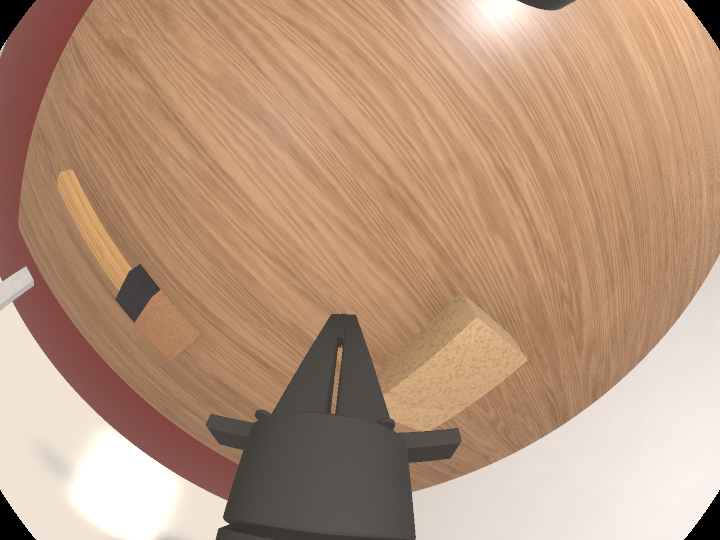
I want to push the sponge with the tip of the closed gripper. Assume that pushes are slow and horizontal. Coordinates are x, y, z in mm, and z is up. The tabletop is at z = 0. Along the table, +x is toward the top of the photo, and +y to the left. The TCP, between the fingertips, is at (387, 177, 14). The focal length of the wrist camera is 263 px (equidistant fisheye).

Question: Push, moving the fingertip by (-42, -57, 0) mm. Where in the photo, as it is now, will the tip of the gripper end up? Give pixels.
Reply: (432, 369)

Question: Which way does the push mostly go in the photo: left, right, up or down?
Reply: right

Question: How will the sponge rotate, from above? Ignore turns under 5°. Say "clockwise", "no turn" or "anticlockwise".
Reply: no turn
